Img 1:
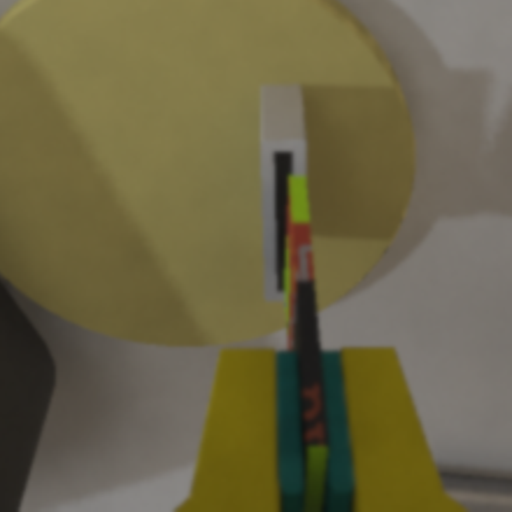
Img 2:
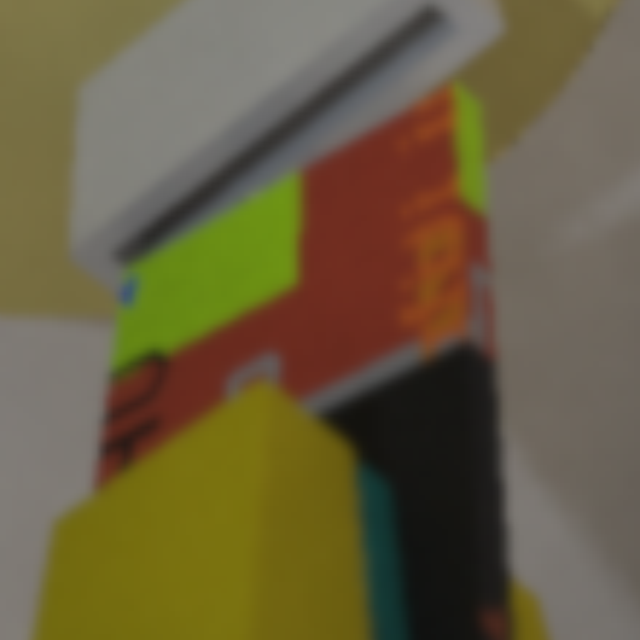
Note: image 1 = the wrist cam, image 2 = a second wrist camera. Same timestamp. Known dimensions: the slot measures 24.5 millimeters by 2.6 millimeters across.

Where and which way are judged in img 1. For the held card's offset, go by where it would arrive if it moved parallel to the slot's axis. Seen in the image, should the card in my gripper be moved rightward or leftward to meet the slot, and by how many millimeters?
Leftward, 1.3 mm
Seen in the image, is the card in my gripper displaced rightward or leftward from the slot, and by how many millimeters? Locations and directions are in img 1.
Rightward, 1.3 mm
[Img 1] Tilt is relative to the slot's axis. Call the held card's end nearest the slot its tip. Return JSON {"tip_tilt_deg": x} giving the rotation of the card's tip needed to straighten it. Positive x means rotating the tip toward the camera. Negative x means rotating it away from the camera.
{"tip_tilt_deg": -9}
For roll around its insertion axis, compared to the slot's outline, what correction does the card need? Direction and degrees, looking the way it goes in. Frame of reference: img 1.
Counterclockwise 2°
